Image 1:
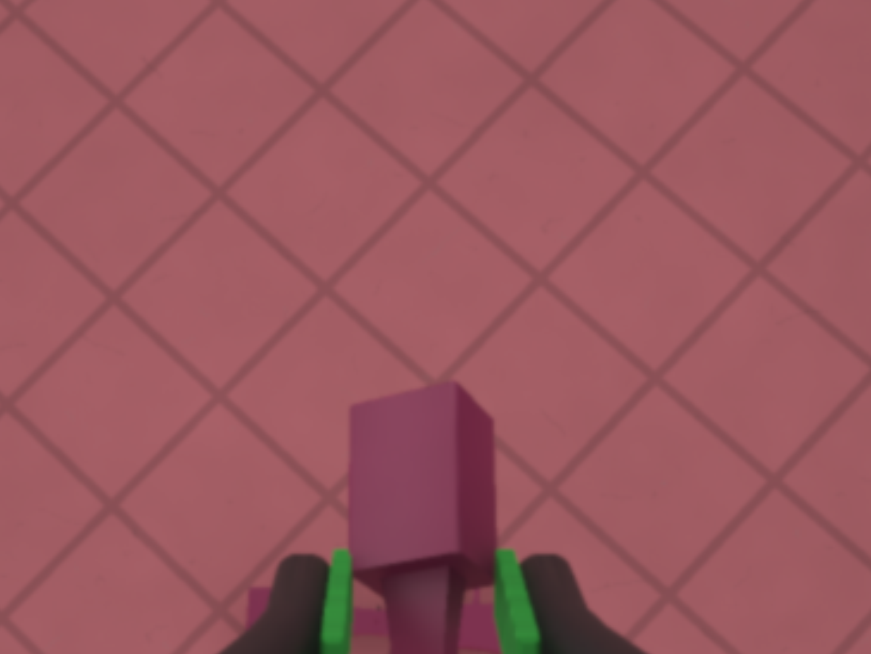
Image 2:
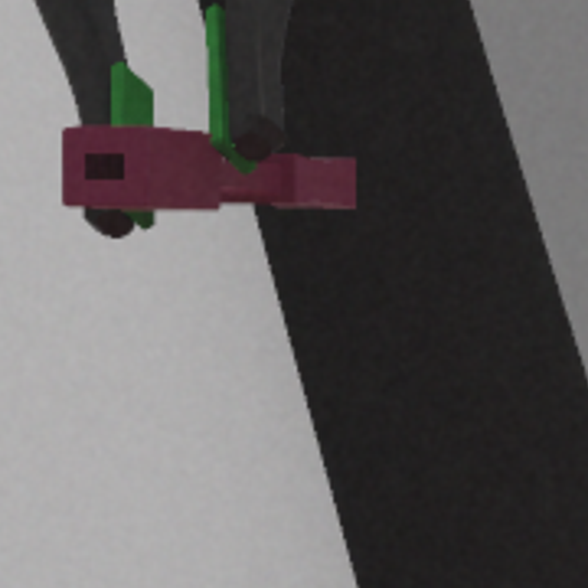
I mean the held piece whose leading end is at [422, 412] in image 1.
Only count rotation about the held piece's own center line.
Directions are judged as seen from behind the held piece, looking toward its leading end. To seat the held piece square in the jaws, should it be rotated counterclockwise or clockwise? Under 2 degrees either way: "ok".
Clockwise
